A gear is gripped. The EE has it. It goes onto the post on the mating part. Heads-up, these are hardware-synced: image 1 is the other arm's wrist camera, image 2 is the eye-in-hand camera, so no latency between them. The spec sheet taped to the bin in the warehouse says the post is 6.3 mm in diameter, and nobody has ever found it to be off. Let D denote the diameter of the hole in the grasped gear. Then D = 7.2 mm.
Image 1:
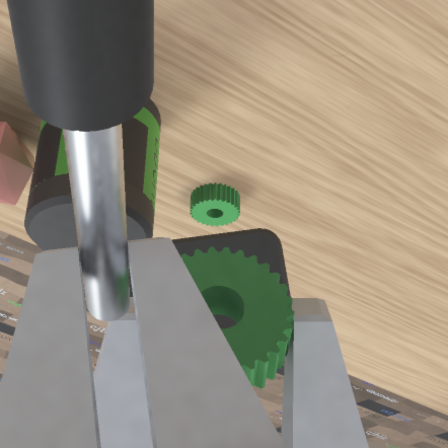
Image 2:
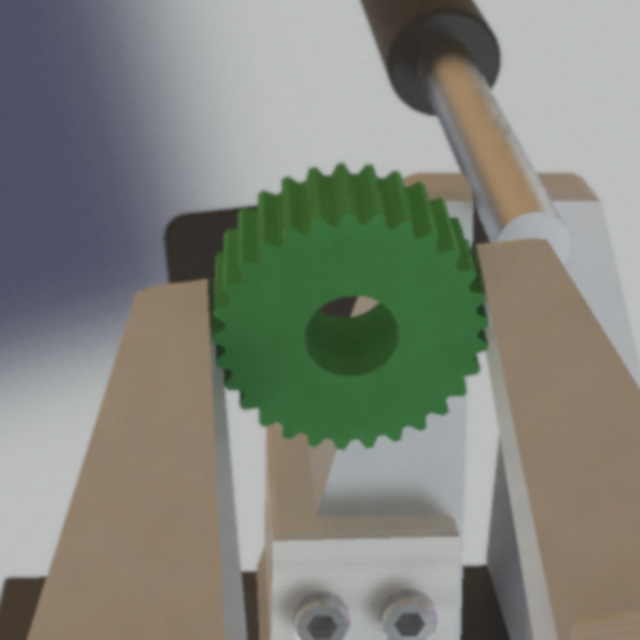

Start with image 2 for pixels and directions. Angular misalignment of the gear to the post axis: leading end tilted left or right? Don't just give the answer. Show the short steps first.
Leading end at (344, 279)
10 mm back along its center line: (353, 348)
If it were straight, that would be at (357, 343)
The difference has a component of 5.6 px left
At about 13.44 px/mm, that's 5.6 / 13.44 = 0.4 mm
Its back end leans asin(0.4 / 10) = 2° that way, so its leading end points right
Answer: Right
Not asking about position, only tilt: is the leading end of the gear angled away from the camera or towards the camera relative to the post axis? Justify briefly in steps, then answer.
If it were straight, the gear would be seen about 29° from end-on
It's seen about 31° from end-on
Its back end leans 31 - 29 = 2° away from the camera, so its leading end points towards the camera
Answer: Towards
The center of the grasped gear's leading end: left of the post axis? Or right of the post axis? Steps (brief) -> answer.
Leading end at (344, 279), post at (533, 246)
Gap along the axis ≈ 2.3 mm
Pushed straight on, it lands at (341, 266)
Its miss has a component of 187.7 px left
Scale that way ≈ 12.08 px/mm
Offset = 187.7 / 12.08 = 15.5 mm
Answer: Left
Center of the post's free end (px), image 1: (108, 301)
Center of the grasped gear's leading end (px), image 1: (219, 307)
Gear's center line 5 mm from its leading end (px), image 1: (218, 324)
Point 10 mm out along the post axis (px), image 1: (111, 332)
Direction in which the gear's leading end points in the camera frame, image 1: [-0.10, -0.63, -0.77]
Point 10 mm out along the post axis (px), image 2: (562, 305)
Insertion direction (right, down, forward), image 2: [-0.10, -0.38, 0.92]
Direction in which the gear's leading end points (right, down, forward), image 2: [-0.07, -0.42, 0.91]
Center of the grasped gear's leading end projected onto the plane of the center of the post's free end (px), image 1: (220, 299)
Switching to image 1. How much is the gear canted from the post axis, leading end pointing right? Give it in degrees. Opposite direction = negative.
-2
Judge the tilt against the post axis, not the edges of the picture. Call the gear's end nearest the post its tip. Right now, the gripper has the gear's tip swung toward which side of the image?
Left
